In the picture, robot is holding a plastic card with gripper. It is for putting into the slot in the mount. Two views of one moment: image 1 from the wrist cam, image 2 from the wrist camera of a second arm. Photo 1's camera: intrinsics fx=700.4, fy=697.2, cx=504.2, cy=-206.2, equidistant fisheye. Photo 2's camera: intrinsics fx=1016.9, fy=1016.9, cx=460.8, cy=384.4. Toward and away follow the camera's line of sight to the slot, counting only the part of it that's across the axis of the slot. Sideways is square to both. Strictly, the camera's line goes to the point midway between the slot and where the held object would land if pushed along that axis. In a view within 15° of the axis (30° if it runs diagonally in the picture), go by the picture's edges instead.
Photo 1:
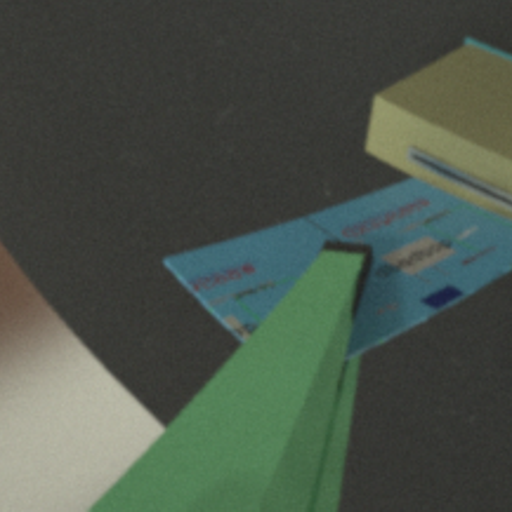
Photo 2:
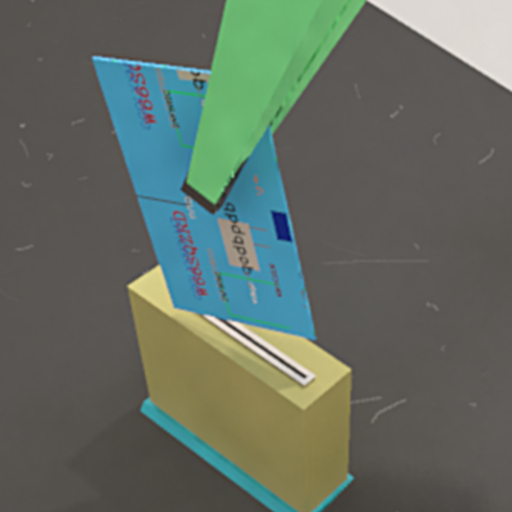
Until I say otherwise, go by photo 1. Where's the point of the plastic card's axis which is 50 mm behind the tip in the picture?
(344, 269)
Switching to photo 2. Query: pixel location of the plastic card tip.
(243, 323)
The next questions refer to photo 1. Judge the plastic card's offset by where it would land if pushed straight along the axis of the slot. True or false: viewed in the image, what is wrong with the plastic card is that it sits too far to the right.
True
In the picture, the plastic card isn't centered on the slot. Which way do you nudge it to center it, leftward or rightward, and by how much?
Leftward, 1.6 mm
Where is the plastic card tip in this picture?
(480, 207)
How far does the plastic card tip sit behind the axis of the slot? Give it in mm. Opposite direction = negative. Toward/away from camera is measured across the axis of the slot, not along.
0.5
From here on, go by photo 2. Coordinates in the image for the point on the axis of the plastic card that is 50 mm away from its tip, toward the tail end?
(205, 186)
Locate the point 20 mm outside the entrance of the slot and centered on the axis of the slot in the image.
(240, 291)
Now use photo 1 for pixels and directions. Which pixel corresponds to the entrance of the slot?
(488, 192)
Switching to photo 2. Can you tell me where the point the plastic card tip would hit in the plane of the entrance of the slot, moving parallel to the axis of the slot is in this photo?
(244, 338)
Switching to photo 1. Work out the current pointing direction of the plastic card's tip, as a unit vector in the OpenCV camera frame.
[0.63, 0.09, 0.77]
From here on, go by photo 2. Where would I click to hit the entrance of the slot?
(243, 334)
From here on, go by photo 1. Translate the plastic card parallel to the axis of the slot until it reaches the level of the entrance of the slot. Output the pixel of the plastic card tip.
(491, 196)
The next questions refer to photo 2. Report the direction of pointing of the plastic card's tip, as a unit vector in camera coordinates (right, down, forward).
[0.08, 0.75, 0.65]
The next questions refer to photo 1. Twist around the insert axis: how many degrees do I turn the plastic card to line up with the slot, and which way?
13.1°, clockwise
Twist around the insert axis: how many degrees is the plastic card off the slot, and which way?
13.1°, counterclockwise
